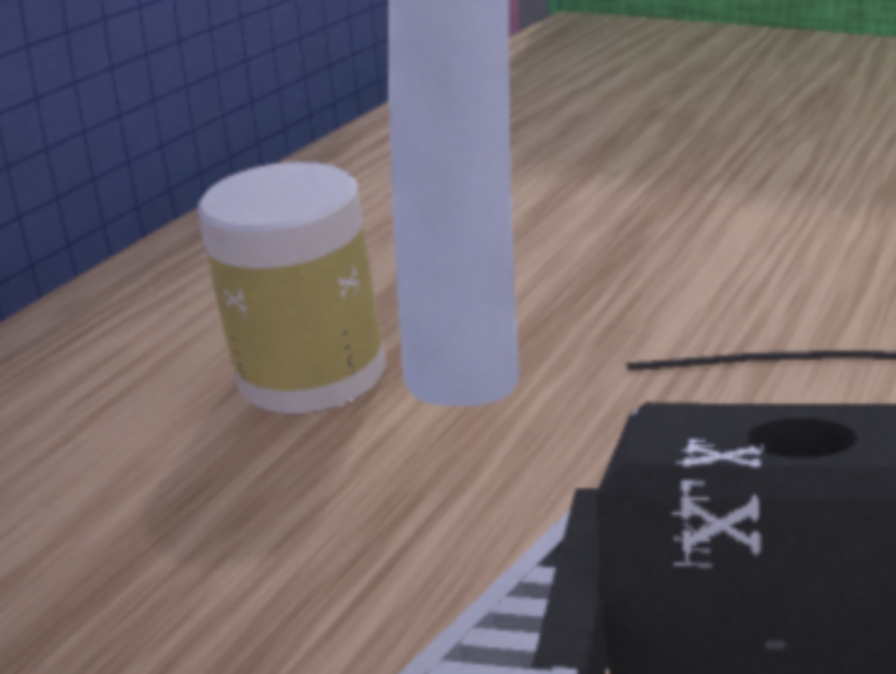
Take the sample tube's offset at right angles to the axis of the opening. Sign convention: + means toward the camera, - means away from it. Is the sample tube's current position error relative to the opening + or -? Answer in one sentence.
The error is +.
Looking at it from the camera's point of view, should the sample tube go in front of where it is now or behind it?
behind
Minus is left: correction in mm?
30 mm
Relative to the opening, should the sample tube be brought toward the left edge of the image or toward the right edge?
It should be brought toward the right edge.
